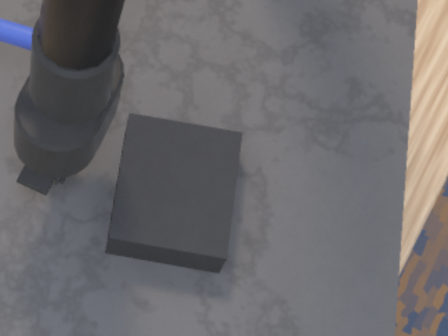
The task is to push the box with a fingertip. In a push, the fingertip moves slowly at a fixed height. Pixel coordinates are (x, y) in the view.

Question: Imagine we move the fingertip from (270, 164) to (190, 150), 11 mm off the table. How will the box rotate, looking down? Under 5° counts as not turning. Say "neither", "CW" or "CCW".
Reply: CCW
